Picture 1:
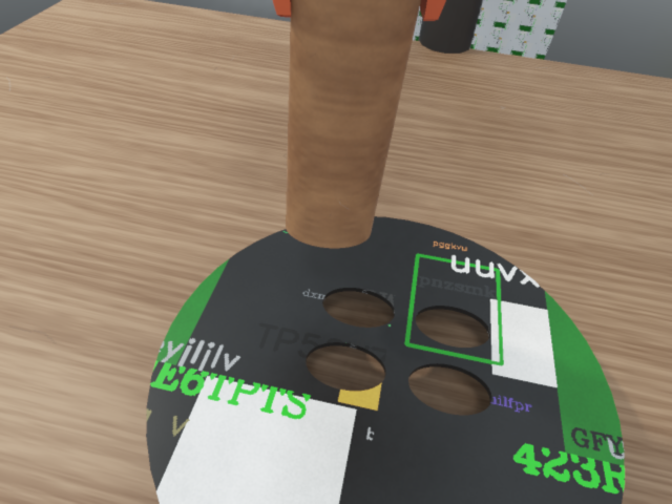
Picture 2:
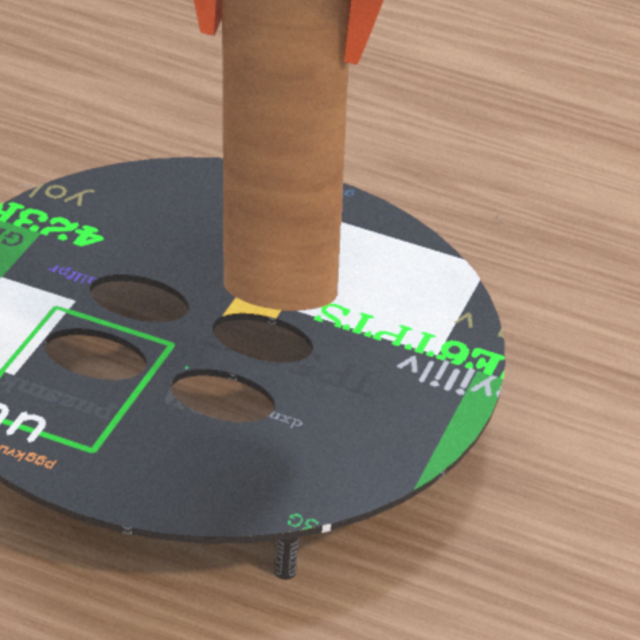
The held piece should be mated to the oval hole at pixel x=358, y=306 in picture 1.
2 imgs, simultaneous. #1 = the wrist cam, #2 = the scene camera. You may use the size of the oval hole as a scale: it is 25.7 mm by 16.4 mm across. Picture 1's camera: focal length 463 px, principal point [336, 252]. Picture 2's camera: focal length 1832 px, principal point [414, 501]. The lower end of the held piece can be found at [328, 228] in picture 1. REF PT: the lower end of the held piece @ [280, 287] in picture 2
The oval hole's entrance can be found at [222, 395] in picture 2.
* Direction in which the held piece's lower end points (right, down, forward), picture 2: [-0.07, 0.72, 0.69]
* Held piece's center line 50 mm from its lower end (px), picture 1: [348, 63]
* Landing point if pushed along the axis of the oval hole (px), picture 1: [324, 301]

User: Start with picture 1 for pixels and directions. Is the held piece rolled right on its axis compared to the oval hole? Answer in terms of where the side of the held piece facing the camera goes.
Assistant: Yes

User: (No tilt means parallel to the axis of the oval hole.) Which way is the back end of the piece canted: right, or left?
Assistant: It's canted right.

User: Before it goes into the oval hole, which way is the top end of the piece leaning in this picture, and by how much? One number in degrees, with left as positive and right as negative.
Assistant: -2°
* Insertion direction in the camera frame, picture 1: [-0.05, 0.68, 0.73]
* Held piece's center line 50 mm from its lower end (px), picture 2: [284, 86]

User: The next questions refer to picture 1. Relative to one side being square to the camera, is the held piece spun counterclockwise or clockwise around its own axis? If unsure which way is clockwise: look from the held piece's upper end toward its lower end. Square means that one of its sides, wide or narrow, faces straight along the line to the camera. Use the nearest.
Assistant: Counterclockwise
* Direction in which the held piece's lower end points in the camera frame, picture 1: [-0.10, 0.67, 0.73]

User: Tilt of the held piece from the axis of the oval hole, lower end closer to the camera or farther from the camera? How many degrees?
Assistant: 0 deg
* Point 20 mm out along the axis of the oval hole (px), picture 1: [364, 269]
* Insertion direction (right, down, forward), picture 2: [-0.11, 0.71, 0.70]
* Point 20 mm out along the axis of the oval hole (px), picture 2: [225, 328]
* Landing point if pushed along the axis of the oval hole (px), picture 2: [272, 409]
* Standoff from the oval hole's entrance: 36 mm
